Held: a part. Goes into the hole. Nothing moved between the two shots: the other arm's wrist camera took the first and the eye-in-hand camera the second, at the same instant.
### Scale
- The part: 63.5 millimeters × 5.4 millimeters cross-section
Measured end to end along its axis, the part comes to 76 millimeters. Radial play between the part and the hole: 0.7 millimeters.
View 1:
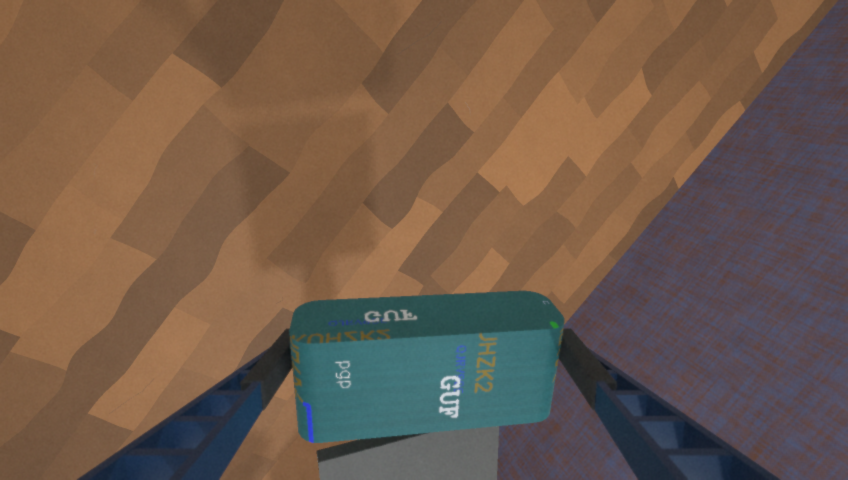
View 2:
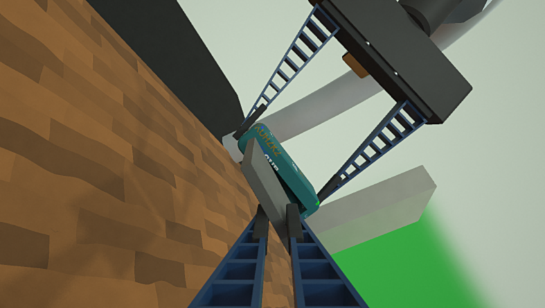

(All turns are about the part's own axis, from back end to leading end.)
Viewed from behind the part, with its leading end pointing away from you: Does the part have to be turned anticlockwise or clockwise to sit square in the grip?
clockwise
